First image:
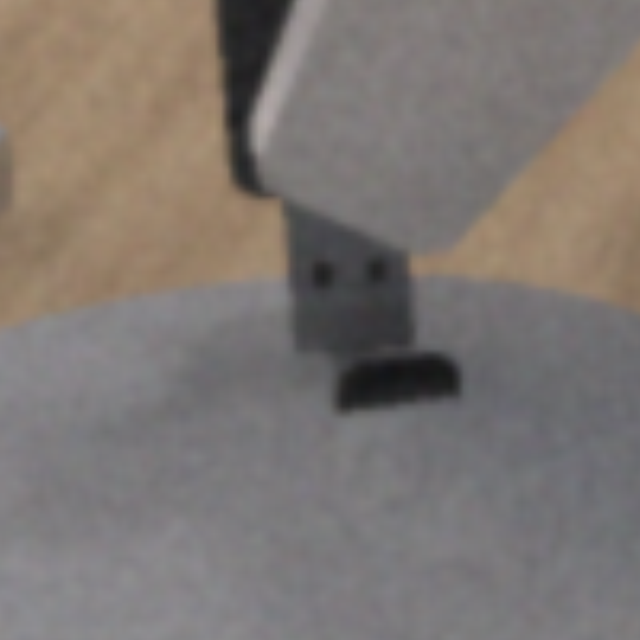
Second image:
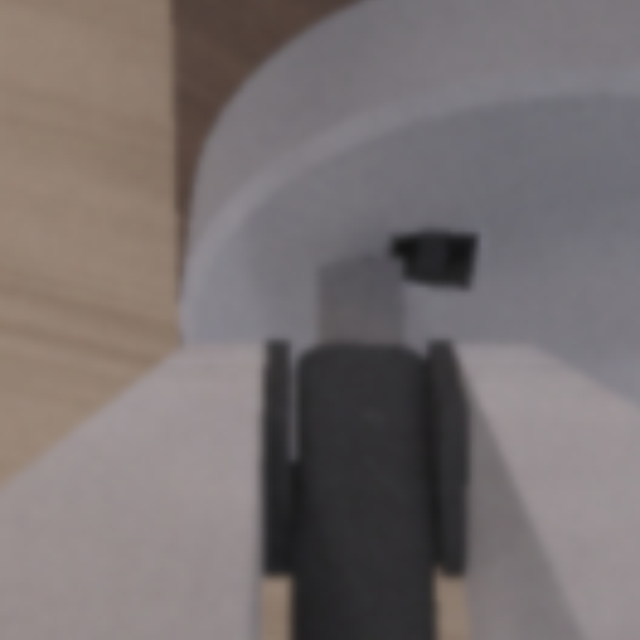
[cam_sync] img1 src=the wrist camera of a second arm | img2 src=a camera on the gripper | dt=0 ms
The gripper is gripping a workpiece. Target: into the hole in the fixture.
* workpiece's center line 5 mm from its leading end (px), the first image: (347, 259)
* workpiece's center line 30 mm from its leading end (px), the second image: (360, 579)
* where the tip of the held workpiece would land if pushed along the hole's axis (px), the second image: (359, 271)
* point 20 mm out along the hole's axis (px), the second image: (428, 455)
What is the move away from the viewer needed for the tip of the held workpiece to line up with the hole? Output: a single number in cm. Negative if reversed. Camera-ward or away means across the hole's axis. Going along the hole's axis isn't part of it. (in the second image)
-0.23
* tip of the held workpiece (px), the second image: (358, 286)
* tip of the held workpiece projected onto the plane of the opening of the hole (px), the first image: (356, 348)
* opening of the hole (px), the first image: (398, 381)
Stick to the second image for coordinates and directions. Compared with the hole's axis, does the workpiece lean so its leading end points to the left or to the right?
left
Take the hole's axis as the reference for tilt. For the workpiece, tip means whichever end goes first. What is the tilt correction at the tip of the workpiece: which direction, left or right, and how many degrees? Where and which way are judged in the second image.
Right, 2.8°
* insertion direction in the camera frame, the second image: [0.07, -0.78, 0.63]
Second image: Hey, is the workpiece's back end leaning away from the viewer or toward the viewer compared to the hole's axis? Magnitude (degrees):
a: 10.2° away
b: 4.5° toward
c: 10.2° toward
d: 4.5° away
b
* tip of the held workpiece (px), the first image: (352, 327)
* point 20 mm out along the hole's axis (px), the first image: (352, 97)
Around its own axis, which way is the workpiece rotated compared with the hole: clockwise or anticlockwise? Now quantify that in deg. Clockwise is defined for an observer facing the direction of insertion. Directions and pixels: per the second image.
anticlockwise, 1.7°
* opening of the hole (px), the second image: (433, 259)
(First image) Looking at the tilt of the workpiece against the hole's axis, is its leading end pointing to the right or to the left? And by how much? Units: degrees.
left, 4.6°
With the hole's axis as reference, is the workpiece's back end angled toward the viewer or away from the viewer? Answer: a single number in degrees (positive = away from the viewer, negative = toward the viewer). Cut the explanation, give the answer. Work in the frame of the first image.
-2.7
